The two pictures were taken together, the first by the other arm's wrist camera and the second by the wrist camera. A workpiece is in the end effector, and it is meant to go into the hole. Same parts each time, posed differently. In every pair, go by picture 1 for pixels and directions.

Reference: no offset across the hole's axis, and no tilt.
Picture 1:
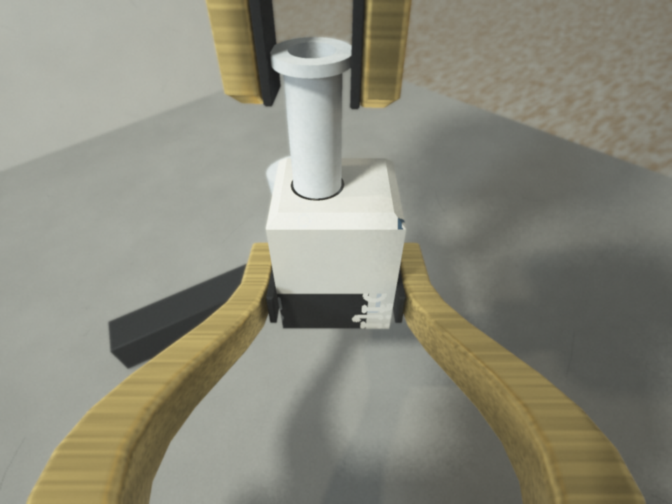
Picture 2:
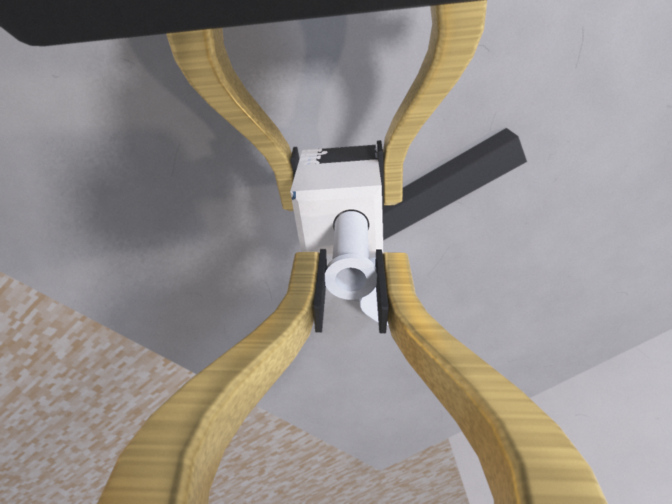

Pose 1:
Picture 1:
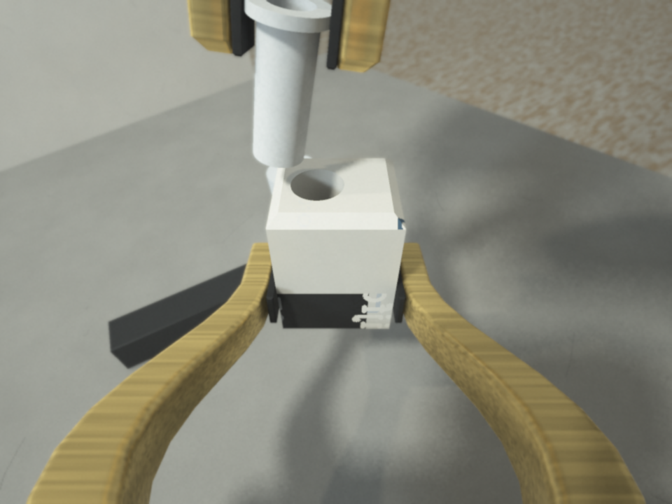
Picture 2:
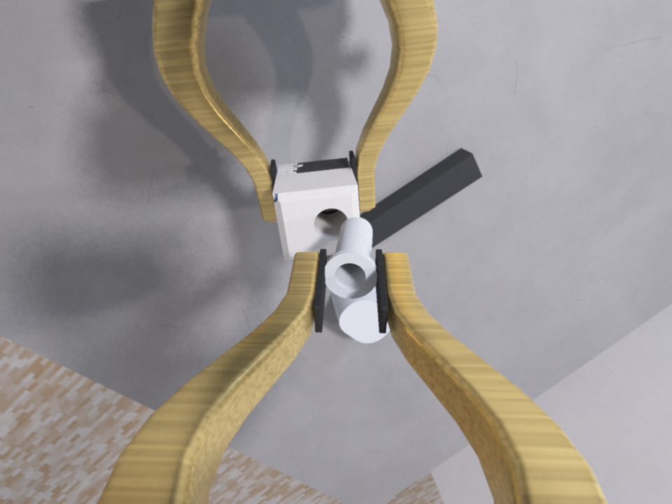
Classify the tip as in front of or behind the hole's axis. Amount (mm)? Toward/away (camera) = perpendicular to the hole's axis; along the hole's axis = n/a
1.2 mm behind
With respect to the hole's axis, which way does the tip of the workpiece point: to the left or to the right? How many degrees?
10 degrees left
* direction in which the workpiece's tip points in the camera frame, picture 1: [-0.17, 0.69, 0.70]

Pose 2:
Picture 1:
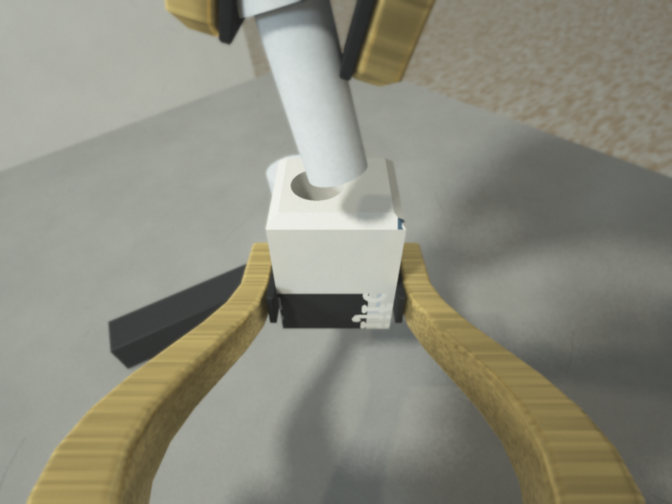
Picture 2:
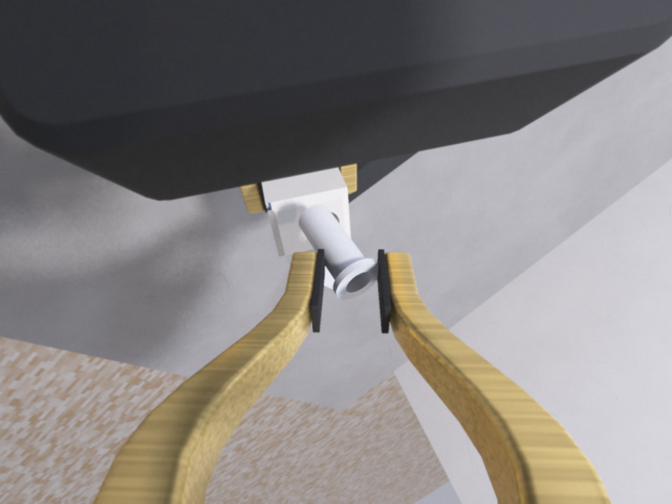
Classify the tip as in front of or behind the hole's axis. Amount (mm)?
14.2 mm in front
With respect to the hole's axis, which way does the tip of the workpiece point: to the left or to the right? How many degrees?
15 degrees right
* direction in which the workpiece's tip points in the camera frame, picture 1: [0.26, 0.78, 0.57]

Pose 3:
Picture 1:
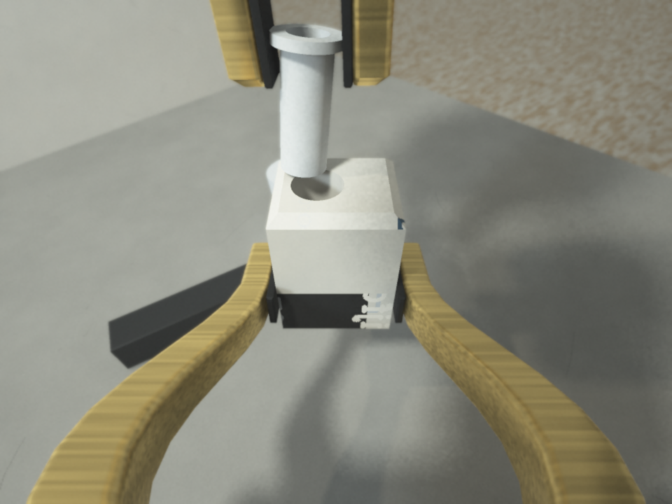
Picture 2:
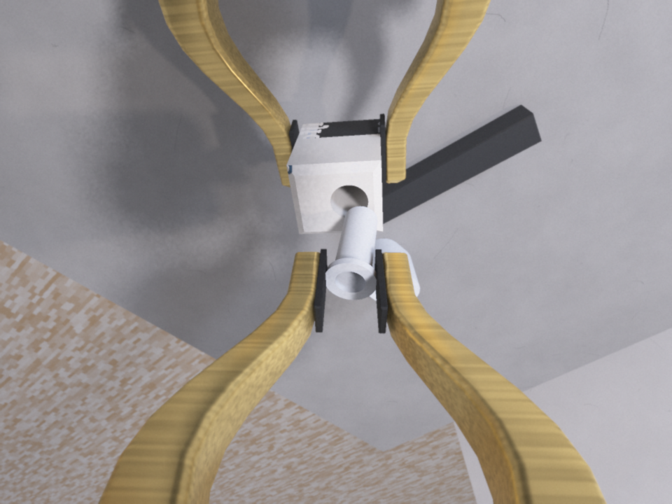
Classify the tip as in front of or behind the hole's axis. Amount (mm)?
6.5 mm behind
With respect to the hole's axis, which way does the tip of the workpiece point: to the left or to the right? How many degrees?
5 degrees left
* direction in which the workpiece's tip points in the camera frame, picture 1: [-0.08, 0.75, 0.65]

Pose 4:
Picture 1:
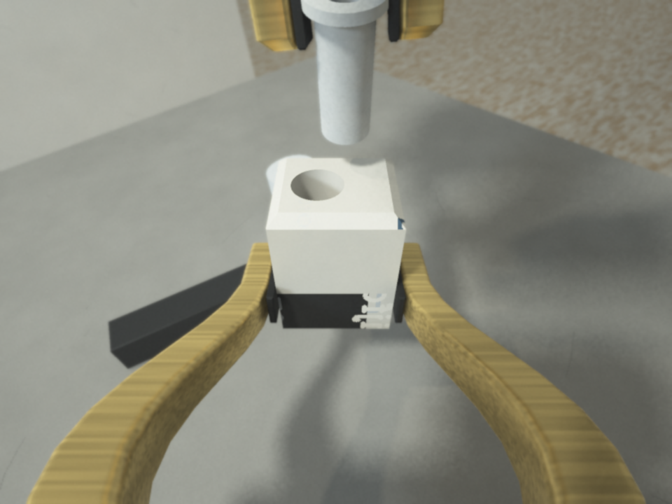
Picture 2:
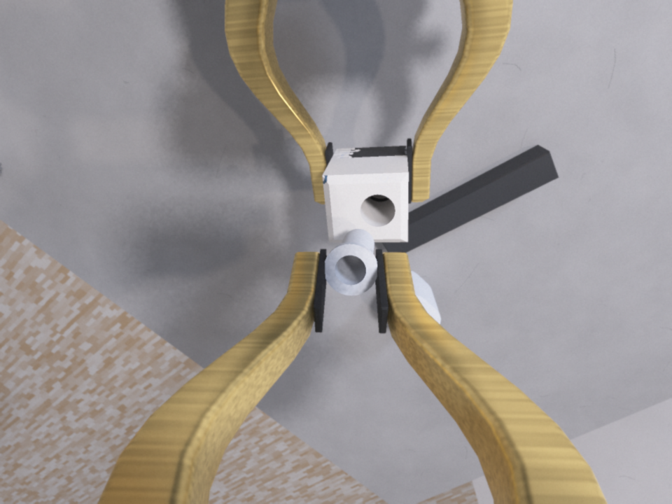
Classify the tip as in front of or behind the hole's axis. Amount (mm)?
7.7 mm behind
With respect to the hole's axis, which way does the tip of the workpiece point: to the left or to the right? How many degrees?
2 degrees right
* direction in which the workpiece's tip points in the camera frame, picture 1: [0.02, 0.52, 0.85]
